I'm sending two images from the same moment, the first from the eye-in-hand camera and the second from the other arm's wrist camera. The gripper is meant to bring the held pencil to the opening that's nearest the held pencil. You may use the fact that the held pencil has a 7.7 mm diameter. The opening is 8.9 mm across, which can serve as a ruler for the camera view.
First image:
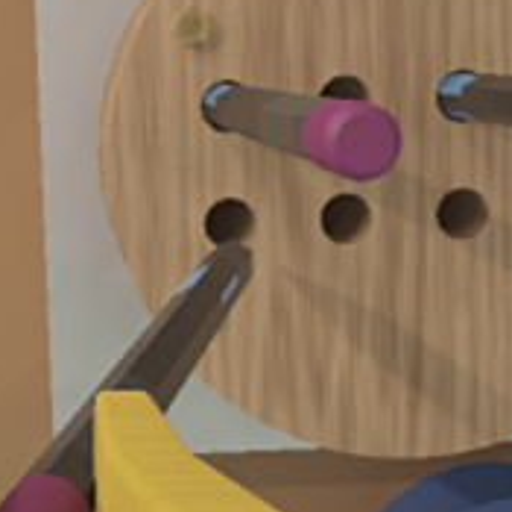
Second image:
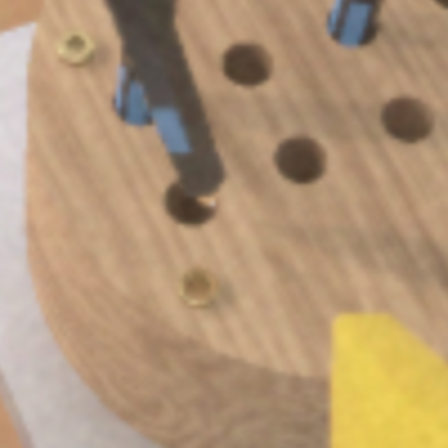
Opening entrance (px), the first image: (230, 223)
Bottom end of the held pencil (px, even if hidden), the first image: (242, 248)
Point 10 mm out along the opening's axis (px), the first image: (237, 230)
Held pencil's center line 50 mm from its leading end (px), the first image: (195, 312)
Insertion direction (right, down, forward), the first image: [0.00, -0.15, 0.99]
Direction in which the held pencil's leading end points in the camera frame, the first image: [0.26, -0.19, 0.95]
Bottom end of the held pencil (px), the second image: (211, 203)
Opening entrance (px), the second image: (191, 201)
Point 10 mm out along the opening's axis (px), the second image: (196, 171)
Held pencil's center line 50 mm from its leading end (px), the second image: (165, 79)
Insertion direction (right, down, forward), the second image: [-0.03, 0.47, 0.88]
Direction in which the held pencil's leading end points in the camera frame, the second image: [0.19, 0.33, 0.92]
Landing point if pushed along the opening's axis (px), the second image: (208, 217)
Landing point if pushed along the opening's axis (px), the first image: (238, 245)
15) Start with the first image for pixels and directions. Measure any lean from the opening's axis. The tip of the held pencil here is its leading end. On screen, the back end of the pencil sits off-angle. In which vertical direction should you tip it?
Up
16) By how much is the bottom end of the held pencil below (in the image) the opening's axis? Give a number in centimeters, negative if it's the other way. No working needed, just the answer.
0.4
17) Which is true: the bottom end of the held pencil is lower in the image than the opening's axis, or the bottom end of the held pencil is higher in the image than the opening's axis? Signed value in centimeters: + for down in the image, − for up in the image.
0.4
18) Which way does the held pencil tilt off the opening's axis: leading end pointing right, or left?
Right
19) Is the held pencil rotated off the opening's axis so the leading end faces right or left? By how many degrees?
Right, 15°
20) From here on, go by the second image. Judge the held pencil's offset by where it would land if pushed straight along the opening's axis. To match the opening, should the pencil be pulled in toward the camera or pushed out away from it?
Pushed out
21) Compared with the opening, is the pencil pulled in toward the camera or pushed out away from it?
Pulled in
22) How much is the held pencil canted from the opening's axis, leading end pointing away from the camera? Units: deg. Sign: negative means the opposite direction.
11
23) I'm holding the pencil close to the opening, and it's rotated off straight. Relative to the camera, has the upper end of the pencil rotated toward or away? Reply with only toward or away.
toward
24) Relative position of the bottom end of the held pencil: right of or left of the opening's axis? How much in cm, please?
Right, 0.3 cm
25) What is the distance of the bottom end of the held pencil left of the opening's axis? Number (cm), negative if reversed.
-0.3
